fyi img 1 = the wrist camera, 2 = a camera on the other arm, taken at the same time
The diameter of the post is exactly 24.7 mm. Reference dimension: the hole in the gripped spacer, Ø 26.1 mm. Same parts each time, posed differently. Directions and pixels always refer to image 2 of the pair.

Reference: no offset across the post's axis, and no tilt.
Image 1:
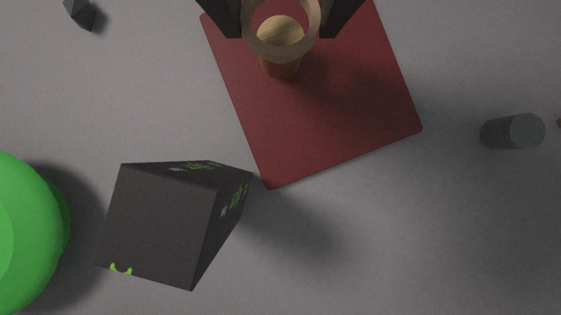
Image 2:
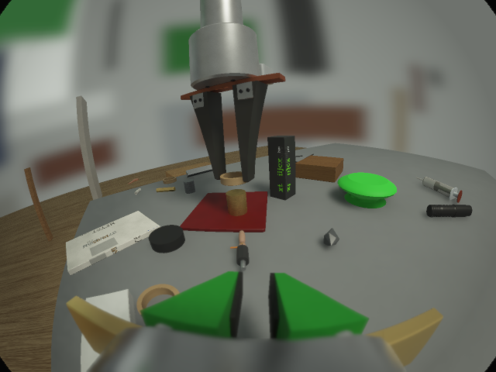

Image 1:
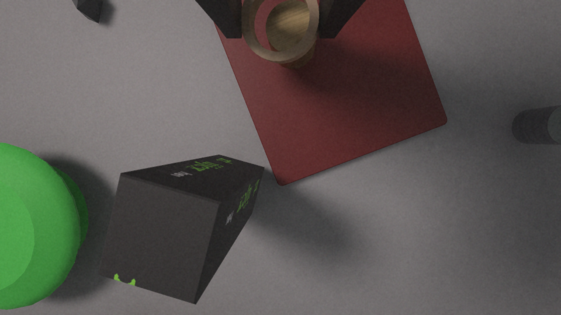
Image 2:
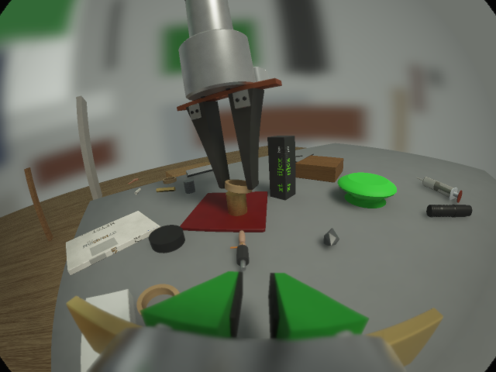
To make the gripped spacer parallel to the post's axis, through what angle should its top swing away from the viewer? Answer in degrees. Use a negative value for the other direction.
-3

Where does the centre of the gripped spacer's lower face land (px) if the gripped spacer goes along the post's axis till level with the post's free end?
[238, 192]
